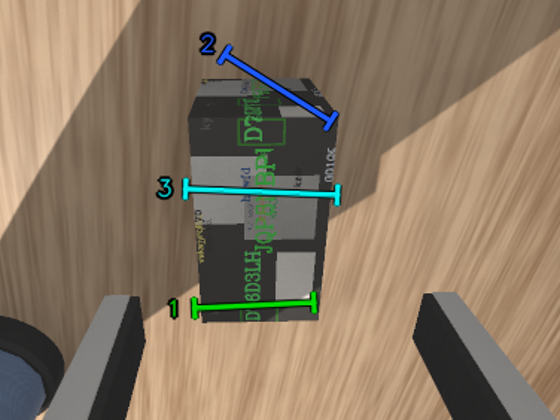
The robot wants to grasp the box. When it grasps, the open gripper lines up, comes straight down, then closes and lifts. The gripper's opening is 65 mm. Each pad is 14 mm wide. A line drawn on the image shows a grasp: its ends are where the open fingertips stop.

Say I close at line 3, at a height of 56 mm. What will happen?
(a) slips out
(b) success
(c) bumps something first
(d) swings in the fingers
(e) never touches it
b
